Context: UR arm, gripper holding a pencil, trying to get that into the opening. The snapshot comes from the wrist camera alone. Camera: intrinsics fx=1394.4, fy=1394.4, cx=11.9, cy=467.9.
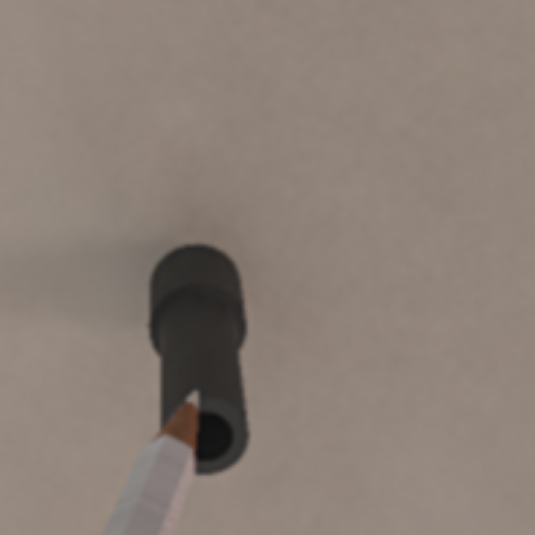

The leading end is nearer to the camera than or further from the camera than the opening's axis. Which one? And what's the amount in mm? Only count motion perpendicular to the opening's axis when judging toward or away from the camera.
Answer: 8.1 mm nearer
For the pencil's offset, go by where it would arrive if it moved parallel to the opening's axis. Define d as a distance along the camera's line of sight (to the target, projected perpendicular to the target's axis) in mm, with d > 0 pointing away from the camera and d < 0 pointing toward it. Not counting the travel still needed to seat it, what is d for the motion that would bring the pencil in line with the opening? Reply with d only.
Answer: 8.1
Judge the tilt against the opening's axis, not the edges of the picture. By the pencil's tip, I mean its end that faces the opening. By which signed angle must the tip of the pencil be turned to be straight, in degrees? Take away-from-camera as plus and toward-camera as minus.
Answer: +2°
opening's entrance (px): (204, 436)
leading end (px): (196, 393)
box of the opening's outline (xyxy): [175, 411, 233, 462]
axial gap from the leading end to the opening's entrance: 0.6 mm
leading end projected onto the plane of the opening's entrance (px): (195, 391)
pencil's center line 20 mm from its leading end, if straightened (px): (199, 455)
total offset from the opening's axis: 8.1 mm
